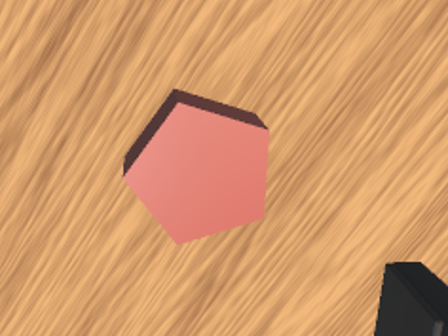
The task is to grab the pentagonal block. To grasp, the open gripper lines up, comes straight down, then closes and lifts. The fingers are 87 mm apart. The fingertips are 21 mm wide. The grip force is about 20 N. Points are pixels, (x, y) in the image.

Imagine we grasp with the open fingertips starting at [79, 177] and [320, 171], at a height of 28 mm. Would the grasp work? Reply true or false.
false
